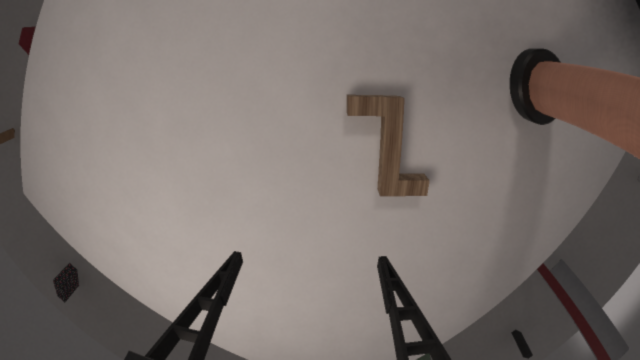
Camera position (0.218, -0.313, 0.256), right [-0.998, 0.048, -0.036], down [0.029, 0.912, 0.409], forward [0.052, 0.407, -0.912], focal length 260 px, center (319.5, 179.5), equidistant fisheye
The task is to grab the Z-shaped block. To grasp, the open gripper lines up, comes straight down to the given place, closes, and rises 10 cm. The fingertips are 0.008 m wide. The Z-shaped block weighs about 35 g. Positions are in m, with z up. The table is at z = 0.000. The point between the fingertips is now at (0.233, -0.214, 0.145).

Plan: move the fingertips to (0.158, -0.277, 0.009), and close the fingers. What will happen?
A finger hits the Z-shaped block on the way in.
